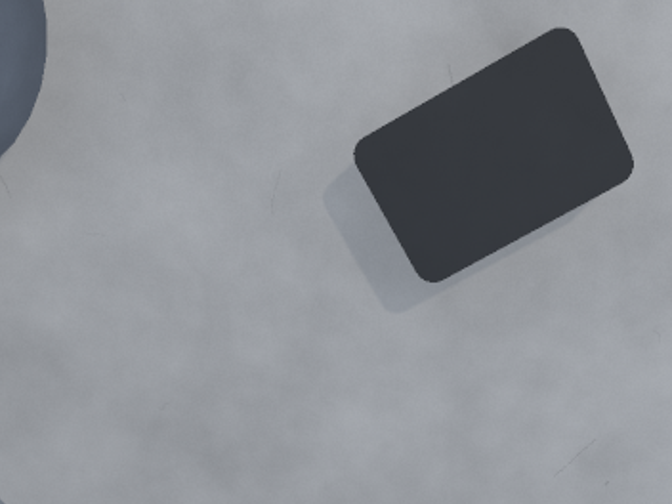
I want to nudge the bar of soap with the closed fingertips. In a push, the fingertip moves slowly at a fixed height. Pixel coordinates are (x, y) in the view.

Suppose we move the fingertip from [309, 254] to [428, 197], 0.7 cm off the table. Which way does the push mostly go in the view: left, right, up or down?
right

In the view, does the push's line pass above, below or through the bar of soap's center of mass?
Through it

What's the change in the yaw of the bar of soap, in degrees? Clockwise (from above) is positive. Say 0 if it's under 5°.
0
